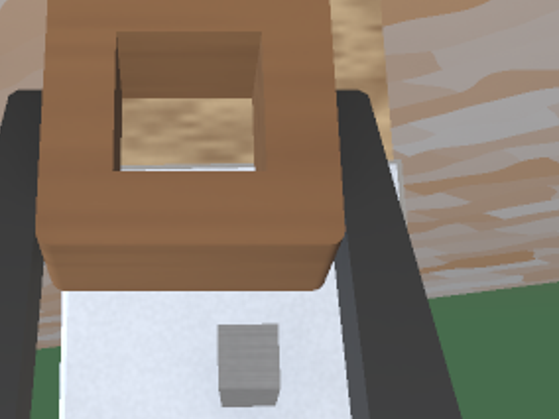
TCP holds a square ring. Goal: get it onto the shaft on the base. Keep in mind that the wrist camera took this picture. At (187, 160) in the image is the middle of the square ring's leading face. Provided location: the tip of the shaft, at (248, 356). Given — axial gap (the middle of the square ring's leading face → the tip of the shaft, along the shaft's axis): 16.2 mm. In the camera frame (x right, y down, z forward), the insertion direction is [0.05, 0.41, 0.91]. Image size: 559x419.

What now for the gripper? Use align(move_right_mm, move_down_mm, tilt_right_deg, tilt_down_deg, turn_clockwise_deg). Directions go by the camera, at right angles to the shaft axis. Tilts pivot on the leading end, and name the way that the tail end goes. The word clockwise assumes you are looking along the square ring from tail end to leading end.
align(5.6, 16.6, -3, 5, 0)

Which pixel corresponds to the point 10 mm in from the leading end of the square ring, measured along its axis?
(188, 123)

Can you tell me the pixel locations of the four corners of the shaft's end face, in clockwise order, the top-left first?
(217, 324), (278, 323), (280, 388), (218, 388)

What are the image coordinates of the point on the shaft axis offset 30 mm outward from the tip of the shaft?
(250, 313)

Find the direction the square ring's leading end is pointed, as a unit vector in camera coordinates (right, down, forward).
[0.00, 0.48, 0.88]
